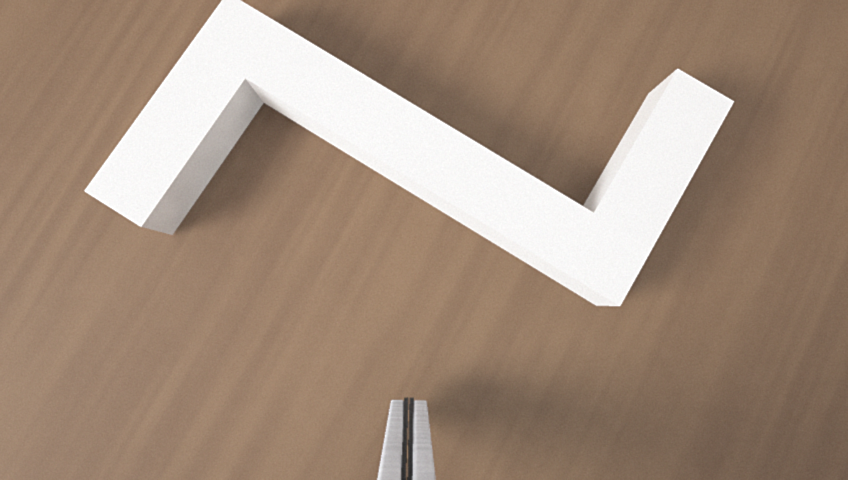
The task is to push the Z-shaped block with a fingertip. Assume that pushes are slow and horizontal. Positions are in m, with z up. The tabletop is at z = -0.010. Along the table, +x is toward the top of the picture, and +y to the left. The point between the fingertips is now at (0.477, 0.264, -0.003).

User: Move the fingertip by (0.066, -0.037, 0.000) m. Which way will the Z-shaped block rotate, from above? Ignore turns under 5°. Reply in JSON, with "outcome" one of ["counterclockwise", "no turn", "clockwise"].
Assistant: {"outcome": "counterclockwise"}

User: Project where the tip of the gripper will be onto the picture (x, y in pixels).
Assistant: (553, 151)

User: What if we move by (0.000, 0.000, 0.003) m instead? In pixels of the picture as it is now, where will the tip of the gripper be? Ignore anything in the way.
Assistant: (408, 416)

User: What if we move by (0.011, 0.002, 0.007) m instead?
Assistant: (399, 370)

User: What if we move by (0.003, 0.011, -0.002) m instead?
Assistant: (362, 397)

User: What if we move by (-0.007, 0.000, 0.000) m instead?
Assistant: (409, 443)
